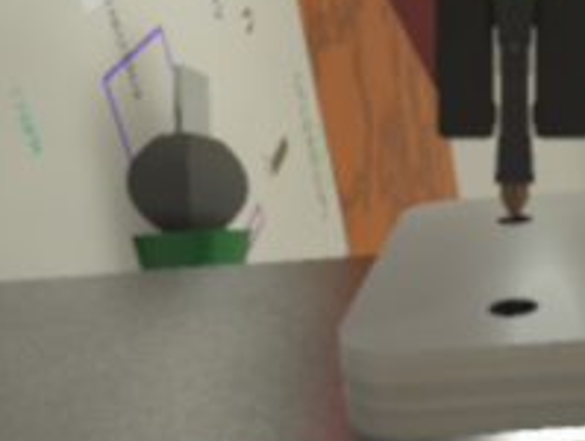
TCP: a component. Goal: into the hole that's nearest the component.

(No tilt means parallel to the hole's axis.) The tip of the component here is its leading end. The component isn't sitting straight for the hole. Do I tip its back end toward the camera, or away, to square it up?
Away
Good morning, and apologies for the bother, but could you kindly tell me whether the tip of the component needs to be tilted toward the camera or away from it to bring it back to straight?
Toward
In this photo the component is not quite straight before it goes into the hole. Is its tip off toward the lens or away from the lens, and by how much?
Away from the lens, 9°
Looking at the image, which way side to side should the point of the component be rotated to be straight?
Right
